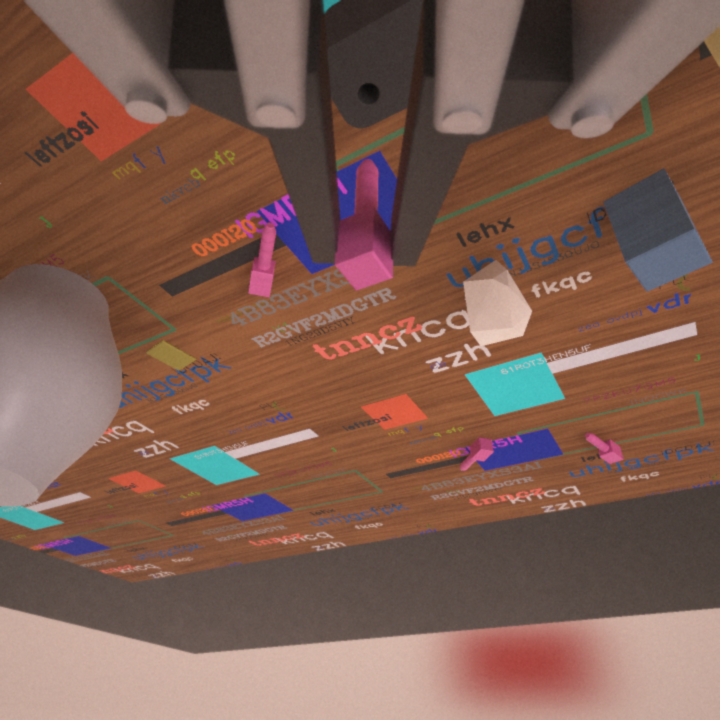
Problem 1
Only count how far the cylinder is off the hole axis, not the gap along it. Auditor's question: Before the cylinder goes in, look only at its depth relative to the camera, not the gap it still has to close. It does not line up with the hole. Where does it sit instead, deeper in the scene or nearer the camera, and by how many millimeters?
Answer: Deeper in the scene, 2.7 mm
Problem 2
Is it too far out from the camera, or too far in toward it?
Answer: Too far out from the camera, 2.7 mm.
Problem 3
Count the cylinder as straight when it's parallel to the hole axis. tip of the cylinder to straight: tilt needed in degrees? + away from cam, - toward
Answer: +2°
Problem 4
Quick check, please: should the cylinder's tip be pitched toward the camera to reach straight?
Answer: No
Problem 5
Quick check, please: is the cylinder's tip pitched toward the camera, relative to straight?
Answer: Yes
